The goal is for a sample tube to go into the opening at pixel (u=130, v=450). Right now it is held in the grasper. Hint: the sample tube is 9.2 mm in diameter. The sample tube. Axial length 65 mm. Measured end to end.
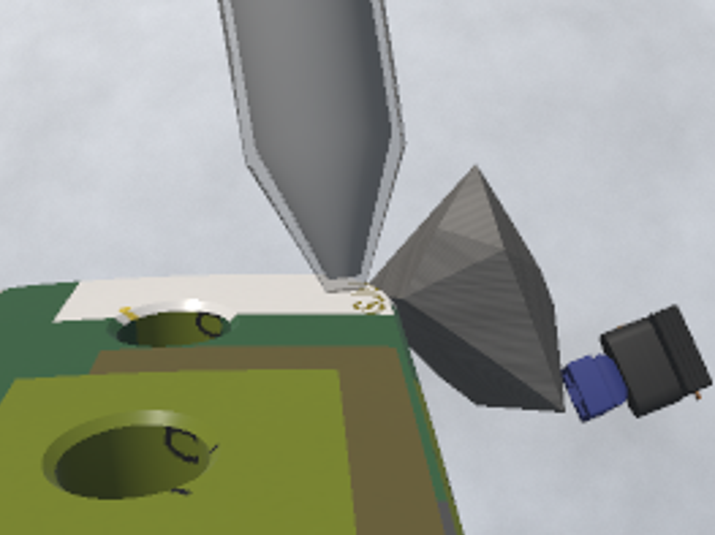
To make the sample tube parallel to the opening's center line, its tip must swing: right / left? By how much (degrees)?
8° left
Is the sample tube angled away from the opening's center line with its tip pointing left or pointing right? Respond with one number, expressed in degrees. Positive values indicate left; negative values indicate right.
-8
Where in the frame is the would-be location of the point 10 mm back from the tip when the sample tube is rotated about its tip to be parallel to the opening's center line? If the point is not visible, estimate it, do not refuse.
(350, 124)
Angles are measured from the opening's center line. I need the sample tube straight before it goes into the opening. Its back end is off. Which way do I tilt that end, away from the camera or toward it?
Toward the camera.
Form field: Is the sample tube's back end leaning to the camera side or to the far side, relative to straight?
The back end leans 14° to the far side.
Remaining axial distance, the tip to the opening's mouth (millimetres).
10 mm
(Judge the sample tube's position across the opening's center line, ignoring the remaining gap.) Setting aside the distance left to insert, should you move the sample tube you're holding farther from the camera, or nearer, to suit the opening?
Nearer
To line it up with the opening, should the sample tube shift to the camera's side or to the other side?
the camera's side
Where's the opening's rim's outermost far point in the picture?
(137, 415)
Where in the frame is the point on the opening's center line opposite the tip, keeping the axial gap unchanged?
(114, 303)
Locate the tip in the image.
(345, 290)
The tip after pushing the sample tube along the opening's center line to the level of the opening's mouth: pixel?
(340, 436)
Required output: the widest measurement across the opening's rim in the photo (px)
157
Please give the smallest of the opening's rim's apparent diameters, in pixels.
75
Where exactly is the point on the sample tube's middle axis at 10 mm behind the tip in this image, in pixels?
(321, 125)
